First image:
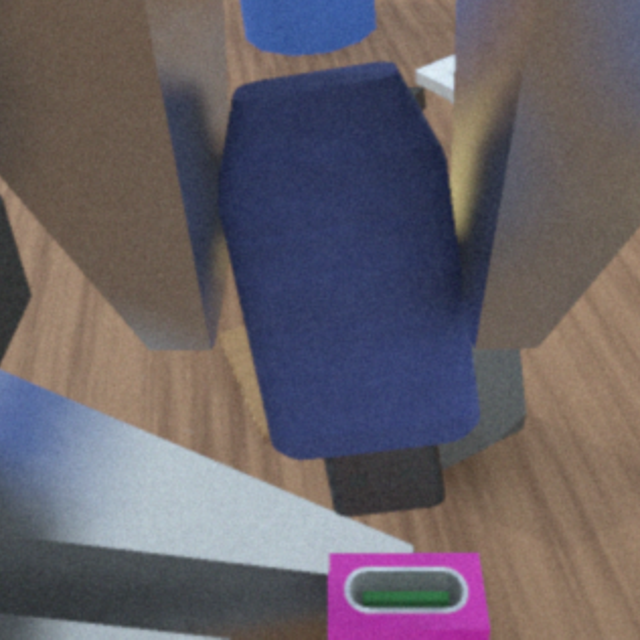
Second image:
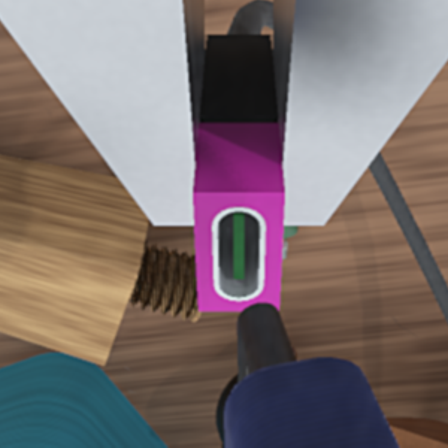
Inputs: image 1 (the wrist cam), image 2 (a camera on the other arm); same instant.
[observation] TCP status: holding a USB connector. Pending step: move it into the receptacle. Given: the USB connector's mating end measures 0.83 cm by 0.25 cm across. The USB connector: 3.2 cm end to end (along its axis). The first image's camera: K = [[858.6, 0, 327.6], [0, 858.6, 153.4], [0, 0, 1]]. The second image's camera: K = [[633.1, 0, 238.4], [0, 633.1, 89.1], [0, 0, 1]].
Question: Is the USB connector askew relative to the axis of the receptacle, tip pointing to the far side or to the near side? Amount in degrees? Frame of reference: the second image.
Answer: far side, 9°
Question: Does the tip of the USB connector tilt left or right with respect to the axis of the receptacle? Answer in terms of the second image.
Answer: left
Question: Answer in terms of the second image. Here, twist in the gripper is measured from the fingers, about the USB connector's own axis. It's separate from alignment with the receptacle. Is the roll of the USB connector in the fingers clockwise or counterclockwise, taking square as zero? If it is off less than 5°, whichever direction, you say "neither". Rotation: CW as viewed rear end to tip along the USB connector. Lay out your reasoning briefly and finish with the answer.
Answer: Across its tip, its midline runs from x=236, y=358 to x=278, y=351
Square in the fingers, that would run from x=236, y=358 to x=278, y=350
So it's rolled about 1° clockwise
Final answer: neither
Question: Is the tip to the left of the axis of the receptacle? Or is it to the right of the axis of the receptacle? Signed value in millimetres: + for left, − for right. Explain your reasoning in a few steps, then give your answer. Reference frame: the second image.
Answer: Tip at x=257, y=354, receptacle at x=238, y=256
Gap along the axis ≈ 8.9 mm
Pushed straight in, it lands at x=254, y=242
Its miss has a component of 15.8 px right
Scale that way ≈ 14.06 px/mm
Offset = 15.8 / 14.06 = 1.1 mm
Final answer: -1.1
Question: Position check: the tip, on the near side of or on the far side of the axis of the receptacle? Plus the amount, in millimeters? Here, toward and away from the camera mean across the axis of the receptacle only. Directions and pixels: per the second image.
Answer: near side, 1.4 mm
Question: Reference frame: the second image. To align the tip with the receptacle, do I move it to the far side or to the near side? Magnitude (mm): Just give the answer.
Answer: far side, 1.4 mm
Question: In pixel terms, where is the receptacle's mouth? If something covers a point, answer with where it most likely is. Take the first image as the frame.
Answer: x=406, y=589
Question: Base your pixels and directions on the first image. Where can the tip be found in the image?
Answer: x=389, y=502
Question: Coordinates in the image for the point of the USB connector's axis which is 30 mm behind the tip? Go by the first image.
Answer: x=320, y=112
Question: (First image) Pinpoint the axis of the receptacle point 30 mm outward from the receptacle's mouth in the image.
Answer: x=422, y=288
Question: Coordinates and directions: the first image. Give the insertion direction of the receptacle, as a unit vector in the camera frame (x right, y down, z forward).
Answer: [0.01, 0.86, 0.52]
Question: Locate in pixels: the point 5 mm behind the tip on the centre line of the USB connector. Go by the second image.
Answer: x=280, y=429
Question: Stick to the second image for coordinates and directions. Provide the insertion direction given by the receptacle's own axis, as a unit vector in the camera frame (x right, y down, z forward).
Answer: [0.00, -0.54, 0.84]
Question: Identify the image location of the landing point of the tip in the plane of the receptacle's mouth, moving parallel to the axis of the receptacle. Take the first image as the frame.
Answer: x=387, y=576
